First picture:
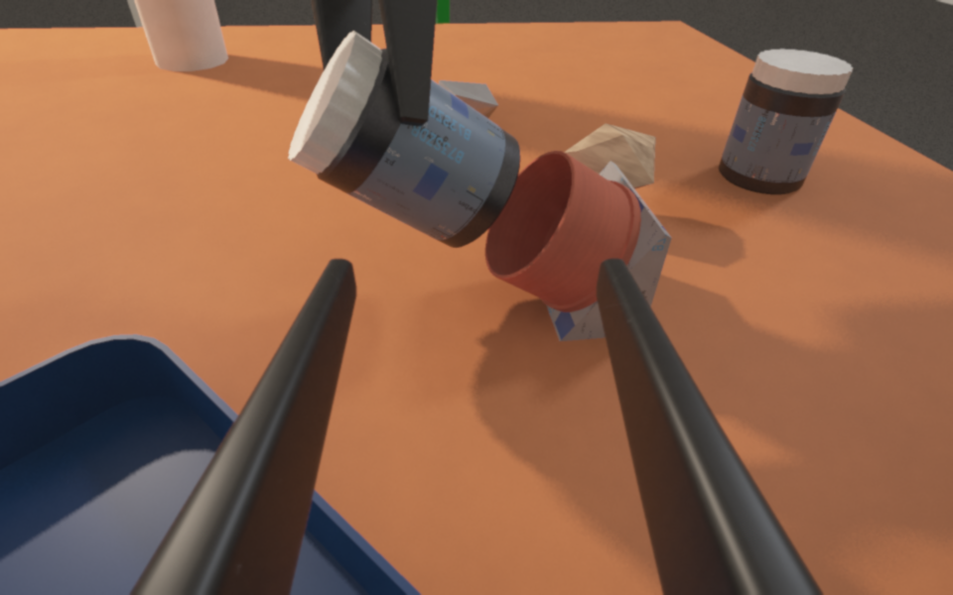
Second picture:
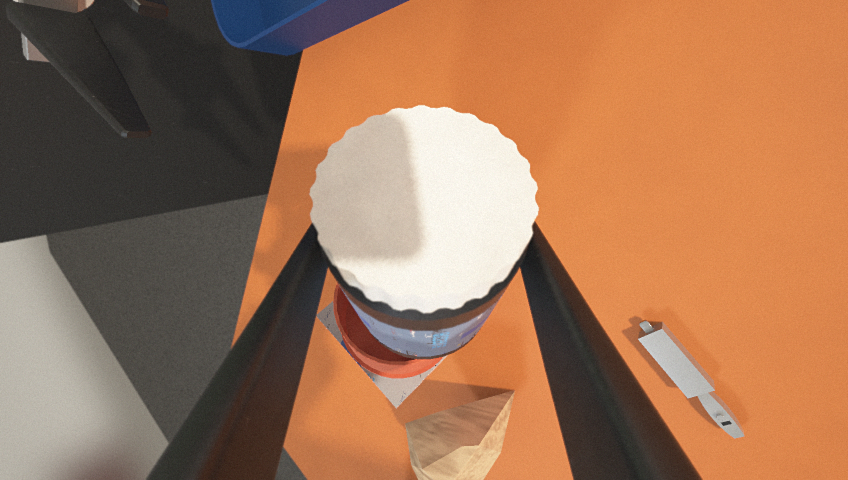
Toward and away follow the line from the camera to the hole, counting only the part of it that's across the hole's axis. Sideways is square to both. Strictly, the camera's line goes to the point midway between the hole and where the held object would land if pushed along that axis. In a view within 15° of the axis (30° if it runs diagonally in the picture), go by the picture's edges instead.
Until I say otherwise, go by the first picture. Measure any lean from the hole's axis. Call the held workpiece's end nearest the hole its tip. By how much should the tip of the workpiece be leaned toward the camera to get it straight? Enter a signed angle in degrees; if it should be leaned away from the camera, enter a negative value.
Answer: 3°
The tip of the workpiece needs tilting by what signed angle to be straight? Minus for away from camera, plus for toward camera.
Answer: +3°
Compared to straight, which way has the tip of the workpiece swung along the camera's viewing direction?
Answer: Away from the camera
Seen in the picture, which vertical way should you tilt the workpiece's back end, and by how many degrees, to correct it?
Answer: Down, 2°
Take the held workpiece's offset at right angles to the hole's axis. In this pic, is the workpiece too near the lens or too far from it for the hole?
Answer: Too far
